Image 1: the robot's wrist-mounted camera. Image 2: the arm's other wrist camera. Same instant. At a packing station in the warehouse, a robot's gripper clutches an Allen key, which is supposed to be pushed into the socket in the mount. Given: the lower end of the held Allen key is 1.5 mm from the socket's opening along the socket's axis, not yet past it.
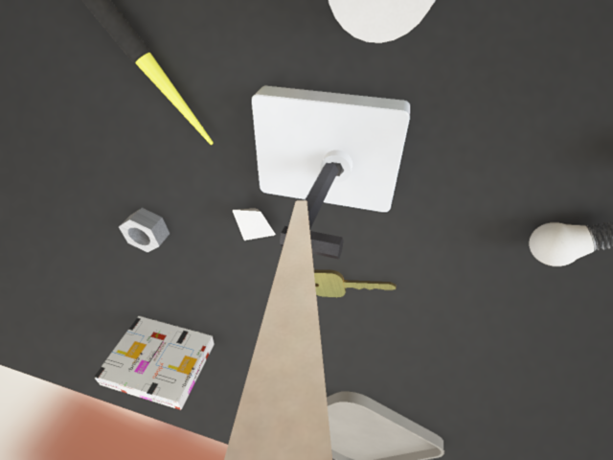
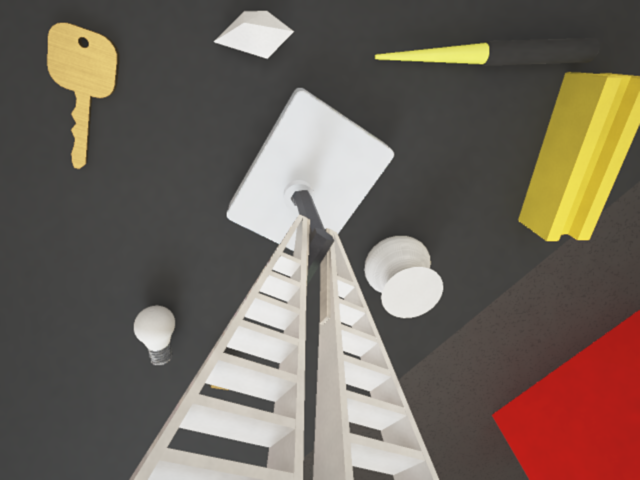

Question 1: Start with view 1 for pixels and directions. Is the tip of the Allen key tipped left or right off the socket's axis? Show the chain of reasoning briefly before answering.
Tip at [330, 169]
30 mm back along its center line: [310, 207]
If it were straight, that would be at [315, 208]
The difference has a component of 5.4 px left
At about 2.55 px/mm, that's 5.4 / 2.55 = 2.1 mm
Its tail end leans asin(2.1 / 30) = 4° that way, so its tip points right
Final answer: right
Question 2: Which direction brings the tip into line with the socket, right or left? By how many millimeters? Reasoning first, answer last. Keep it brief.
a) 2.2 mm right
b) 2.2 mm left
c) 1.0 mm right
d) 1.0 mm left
Tip at [330, 169], socket at [335, 169]
Gap along the axis ≈ 1.5 mm
Pushed straight in, it lands at [331, 167]
Its miss has a component of 4.7 px left
Scale that way ≈ 2.17 px/mm
Offset = 4.7 / 2.17 = 2.2 mm
Final answer: a
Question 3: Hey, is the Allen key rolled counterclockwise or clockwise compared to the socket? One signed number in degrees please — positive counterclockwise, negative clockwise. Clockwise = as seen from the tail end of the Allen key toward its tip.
3
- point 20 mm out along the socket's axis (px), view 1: [326, 194]
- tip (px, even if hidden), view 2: [303, 197]
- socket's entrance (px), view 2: [299, 198]
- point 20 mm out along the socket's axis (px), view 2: [302, 217]
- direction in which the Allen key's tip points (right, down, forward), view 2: [-0.16, -0.40, 0.90]
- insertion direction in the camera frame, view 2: [-0.12, -0.46, 0.88]
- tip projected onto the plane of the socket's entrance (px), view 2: [302, 195]
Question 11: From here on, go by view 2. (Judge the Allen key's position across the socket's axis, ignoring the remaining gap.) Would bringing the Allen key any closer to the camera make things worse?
Yes
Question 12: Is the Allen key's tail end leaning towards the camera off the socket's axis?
yes
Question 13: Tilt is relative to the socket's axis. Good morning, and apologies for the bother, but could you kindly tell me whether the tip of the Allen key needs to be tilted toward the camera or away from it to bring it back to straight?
Toward
